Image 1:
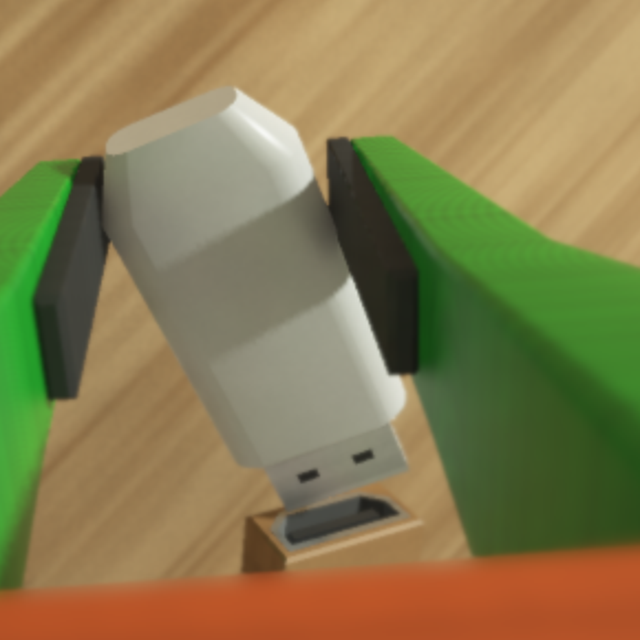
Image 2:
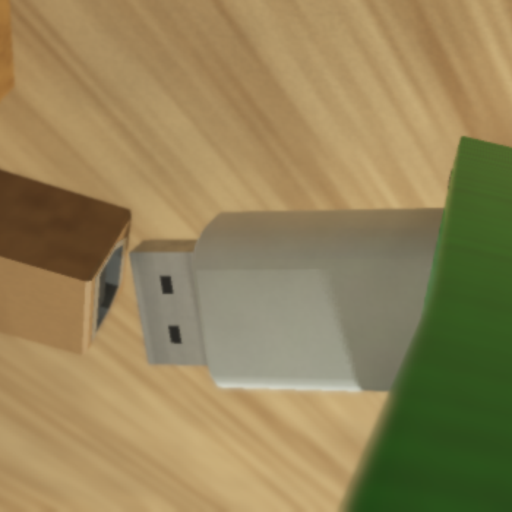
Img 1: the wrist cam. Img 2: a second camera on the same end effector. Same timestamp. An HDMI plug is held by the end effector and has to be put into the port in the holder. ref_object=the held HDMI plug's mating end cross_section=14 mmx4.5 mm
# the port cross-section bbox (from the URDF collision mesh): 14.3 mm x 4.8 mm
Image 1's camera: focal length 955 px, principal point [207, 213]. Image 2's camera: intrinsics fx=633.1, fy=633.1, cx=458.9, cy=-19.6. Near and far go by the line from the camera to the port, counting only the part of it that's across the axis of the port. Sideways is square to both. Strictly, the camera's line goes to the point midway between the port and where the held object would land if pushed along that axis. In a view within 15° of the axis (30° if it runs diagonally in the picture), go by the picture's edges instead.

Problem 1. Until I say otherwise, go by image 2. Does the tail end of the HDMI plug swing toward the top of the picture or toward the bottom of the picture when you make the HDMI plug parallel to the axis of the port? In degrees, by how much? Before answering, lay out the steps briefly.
Tip at [148, 296]
30 mm back along its center line: [395, 298]
If it were straight, that would be at [388, 367]
The difference has a component of 63.4 px toward the top of the picture
At about 9.8 px/mm, that's 63.4 / 9.8 = 6.5 mm
Its tail end leans asin(6.5 / 30) = 13° that way, so its tip points toward the bottom of the picture
Answer: 13° down

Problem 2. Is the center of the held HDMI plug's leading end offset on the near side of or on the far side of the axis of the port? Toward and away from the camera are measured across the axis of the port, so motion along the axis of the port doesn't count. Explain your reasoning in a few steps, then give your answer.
Image 2: tip at [148, 296], port at [109, 285]
Image 1: tip at [345, 478], port at [335, 517]
Let g be the gap along the axis, d the offset away from image 2's camera, and s the offset downward in image 2
s ≈ 0.0 mm
In image 2 it looks 4.6 mm out along the axis: 0.98 g + 0.19 d = 4.6
In image 1 it looks 0.5 mm across the axis (right is positive): 0.48 d + 0.88 s = 0.5
Solving: g = 4.5 mm, d = 1.0 mm
Answer: far side

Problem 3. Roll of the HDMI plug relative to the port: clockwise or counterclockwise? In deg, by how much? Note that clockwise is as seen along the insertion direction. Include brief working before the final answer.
Across its tip, its midline runs from [139, 241] to [158, 350]
Matched to the port, that would run from [122, 262] to [172, 327]
So it's rolled about 26° clockwise
Answer: 26° clockwise

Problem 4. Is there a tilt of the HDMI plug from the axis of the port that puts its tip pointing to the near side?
no
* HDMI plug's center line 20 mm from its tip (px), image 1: [279, 344]
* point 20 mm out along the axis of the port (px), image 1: [354, 352]
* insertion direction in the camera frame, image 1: [-0.06, 0.95, 0.30]
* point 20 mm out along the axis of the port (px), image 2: [275, 334]
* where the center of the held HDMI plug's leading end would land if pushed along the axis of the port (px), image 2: [110, 285]
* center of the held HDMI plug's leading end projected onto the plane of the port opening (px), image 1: [341, 513]
